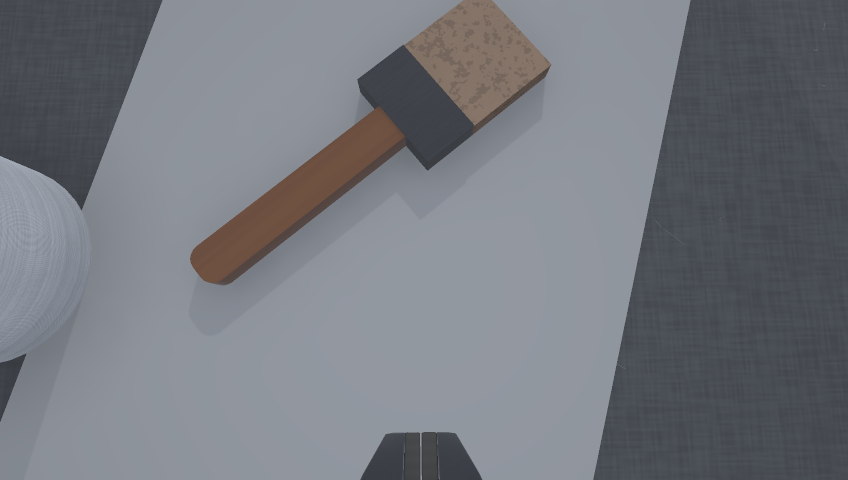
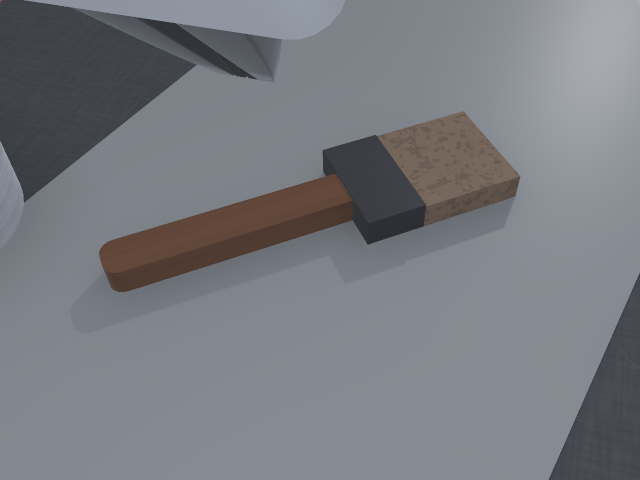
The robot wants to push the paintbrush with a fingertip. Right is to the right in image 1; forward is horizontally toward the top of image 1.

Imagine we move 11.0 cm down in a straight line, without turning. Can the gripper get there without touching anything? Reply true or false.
true
